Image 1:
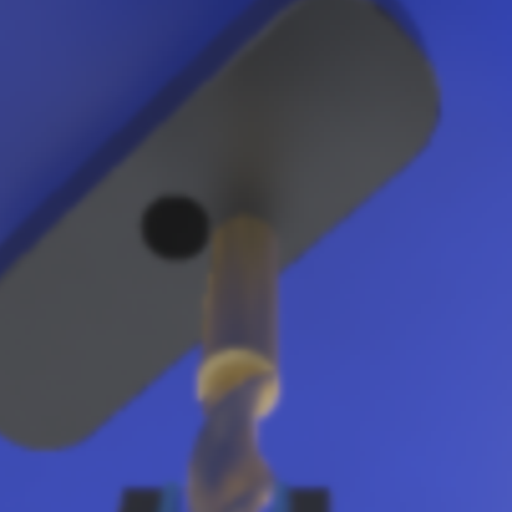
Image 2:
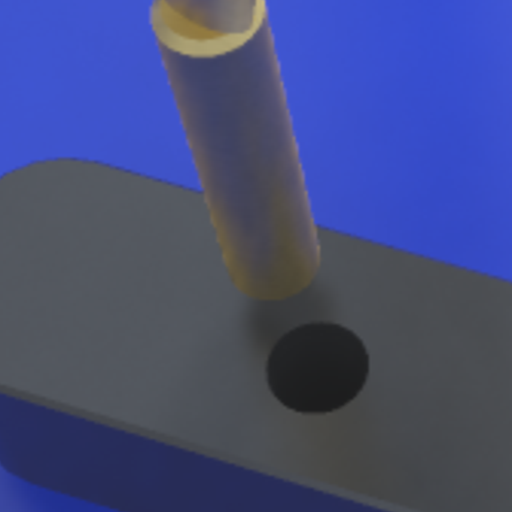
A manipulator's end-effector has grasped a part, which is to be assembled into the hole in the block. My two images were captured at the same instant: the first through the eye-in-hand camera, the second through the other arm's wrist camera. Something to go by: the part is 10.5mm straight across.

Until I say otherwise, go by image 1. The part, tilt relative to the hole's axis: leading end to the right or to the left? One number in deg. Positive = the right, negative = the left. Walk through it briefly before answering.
Leading end at (245, 245)
50 mm back along its center line: (237, 389)
If it were straight, that would be at (236, 389)
The difference has a component of 0.9 px to the right
At about 7.86 px/mm, that's 0.9 / 7.86 = 0.1 mm
Its rear end leans asin(0.1 / 50) = 0° that way
So: 0
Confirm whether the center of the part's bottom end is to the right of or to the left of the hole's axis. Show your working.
Leading end at (245, 245), hole at (175, 228)
Gap along the axis ≈ 5.6 mm
Pushed straight in, it lands at (246, 232)
Its miss has a component of 70.6 px to the right
Scale that way ≈ 6.16 px/mm
Offset = 70.6 / 6.16 = 11.5 mm
So: right
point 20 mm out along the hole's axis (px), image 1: (166, 275)
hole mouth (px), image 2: (317, 367)
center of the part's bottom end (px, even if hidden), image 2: (275, 263)
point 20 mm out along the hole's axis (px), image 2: (297, 284)
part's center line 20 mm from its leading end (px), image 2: (250, 172)
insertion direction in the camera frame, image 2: [-0.05, 0.55, 0.84]
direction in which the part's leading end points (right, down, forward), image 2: [-0.05, 0.55, 0.84]
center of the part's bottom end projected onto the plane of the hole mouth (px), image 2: (281, 286)
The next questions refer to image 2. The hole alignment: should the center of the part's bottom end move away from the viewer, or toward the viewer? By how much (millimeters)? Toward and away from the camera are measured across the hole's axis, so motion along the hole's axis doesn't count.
11.3 mm toward
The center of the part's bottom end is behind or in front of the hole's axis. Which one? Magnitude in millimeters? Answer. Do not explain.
11.3 mm behind
